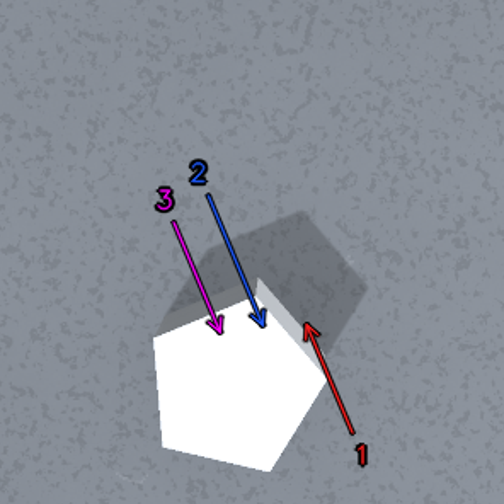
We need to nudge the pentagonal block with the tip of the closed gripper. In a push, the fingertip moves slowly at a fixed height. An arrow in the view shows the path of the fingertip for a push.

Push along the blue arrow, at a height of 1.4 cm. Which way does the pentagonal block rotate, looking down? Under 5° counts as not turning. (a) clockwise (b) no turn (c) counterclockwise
a
